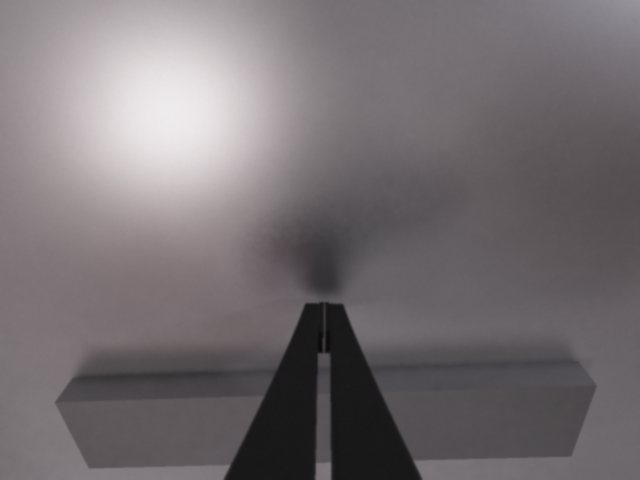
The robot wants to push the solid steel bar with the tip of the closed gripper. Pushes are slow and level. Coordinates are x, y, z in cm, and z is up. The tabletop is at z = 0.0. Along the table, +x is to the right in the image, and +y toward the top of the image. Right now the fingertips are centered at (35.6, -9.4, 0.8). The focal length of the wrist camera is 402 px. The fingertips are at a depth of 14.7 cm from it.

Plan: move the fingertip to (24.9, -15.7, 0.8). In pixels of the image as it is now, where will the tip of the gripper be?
(81, 424)

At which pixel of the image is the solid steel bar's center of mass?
(322, 417)

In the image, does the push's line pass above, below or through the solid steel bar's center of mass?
Above it

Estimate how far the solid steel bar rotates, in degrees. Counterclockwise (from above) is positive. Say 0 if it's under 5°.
9

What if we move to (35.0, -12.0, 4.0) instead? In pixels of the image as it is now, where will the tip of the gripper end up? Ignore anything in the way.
(303, 437)

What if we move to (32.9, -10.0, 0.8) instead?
(251, 325)

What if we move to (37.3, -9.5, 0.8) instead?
(368, 314)

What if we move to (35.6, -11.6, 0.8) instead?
(323, 356)
